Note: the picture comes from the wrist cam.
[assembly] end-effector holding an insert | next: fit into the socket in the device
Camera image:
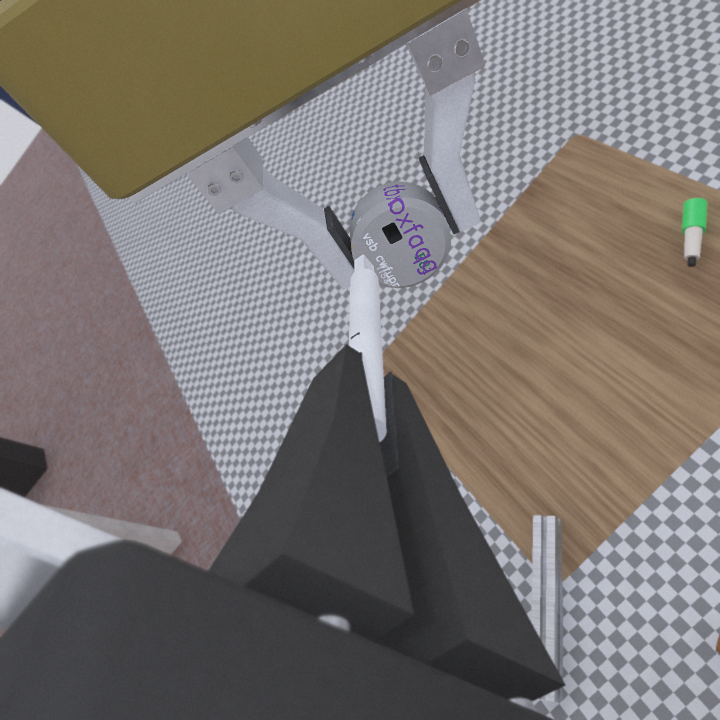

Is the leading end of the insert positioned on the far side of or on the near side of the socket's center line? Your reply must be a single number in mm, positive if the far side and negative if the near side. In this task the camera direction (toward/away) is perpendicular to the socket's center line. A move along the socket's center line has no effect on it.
4
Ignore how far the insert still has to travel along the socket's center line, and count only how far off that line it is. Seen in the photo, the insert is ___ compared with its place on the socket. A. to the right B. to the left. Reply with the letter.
B
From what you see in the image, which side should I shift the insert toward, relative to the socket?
The right
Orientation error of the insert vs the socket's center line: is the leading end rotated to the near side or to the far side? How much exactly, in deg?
Far side, 3 degrees
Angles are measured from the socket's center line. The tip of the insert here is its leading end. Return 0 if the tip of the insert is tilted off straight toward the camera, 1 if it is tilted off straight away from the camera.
1
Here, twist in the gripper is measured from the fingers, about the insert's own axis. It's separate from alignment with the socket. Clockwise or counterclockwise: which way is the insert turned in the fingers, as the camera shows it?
clockwise
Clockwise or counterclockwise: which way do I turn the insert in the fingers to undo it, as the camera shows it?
counterclockwise
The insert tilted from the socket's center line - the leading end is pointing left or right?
Right
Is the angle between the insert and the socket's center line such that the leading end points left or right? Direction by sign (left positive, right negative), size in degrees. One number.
-3
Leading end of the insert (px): x=364, y=263
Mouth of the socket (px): x=392, y=233
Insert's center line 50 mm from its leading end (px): x=365, y=350
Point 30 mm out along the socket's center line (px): x=402, y=278
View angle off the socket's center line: 27 degrees
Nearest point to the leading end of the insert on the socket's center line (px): x=395, y=246
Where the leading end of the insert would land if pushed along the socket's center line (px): x=362, y=249
